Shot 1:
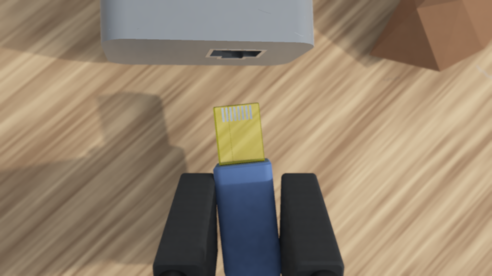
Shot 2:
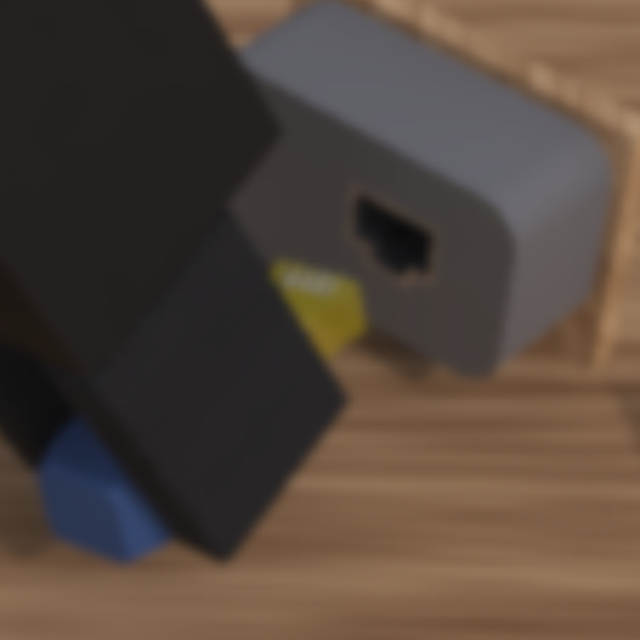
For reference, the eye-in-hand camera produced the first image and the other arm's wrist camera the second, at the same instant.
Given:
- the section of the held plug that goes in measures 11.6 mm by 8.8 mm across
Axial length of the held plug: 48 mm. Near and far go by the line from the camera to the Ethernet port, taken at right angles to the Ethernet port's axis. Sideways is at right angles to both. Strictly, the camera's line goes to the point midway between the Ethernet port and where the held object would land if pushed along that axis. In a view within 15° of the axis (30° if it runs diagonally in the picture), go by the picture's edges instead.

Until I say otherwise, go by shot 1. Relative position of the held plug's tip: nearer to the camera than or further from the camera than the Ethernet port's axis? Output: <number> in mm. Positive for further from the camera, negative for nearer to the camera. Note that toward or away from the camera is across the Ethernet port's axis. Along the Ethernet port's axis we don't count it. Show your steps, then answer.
Shot 1: tip at (236, 105), Ethernet port at (235, 53)
Shot 2: tip at (324, 291), Ethernet port at (392, 234)
Let g be the gap along the axis, d the offset away from shot 1's camera, and s the offset to the right in shot 1
s ≈ -0.2 mm
In shot 1 it looks 13.1 mm out along the axis: 0.98 g + 0.21 d = 13.1
In shot 2 it looks 0.9 mm across the axis (down is positive): 0.72 d + 0.69 s = 0.9
Solving: g = 13.1 mm, d = 1.4 mm
Final answer: 1.4

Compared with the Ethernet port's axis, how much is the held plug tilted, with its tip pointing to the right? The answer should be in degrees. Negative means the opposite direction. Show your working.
Tip at (236, 105)
30 mm back along its center line: (248, 219)
If it were straight, that would be at (240, 221)
The difference has a component of 8.2 px to the right
At about 3.86 px/mm, that's 8.2 / 3.86 = 2.1 mm
Its tail end leans asin(2.1 / 30) = 4° that way, so its tip points to the left
Final answer: -4

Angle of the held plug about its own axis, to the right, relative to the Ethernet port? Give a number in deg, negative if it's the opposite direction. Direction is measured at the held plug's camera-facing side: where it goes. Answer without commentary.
-13

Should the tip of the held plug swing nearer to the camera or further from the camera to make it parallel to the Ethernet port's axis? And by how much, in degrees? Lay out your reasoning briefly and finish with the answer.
If it were straight, the held plug would be seen about 84° from end-on
It's seen about 88° from end-on
Its tail end leans 88 - 84 = 4° further from the camera, so its tip points nearer to the camera
Final answer: Further, 4°
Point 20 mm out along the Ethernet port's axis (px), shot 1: (238, 131)
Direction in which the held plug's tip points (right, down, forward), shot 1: [-0.10, -0.99, -0.04]
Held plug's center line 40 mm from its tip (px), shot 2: (124, 477)
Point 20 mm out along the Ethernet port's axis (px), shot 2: (289, 309)
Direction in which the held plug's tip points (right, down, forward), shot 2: [0.62, -0.58, 0.53]
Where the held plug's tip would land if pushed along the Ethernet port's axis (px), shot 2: (391, 243)
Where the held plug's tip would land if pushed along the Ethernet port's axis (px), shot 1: (234, 54)

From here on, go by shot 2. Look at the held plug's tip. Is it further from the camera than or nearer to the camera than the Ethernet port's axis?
Further

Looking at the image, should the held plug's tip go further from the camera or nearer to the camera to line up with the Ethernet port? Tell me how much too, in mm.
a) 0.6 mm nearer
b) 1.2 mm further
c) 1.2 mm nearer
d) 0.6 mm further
c
